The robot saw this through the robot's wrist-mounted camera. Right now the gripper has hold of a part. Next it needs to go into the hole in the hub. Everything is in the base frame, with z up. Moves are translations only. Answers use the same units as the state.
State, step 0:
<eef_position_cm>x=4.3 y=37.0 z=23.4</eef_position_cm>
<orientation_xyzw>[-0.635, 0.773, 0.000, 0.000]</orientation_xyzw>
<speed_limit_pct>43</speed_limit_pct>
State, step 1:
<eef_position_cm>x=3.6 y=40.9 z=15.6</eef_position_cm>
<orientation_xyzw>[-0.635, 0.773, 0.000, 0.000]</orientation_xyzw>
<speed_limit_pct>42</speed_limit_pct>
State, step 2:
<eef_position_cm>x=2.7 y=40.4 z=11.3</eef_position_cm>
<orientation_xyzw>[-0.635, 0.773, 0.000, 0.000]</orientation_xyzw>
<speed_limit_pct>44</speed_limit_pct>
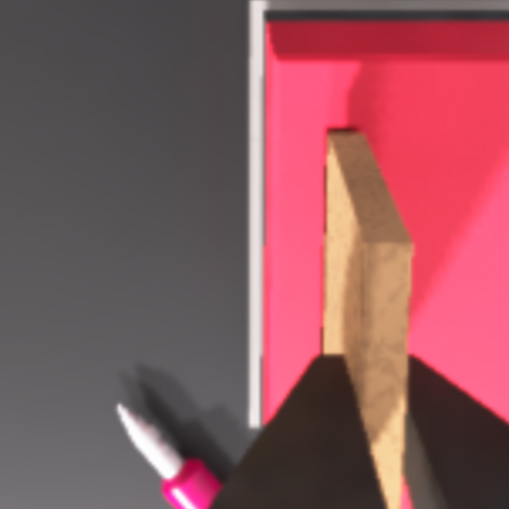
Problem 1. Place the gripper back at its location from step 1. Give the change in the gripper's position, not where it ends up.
x=0.9 y=0.5 z=4.3
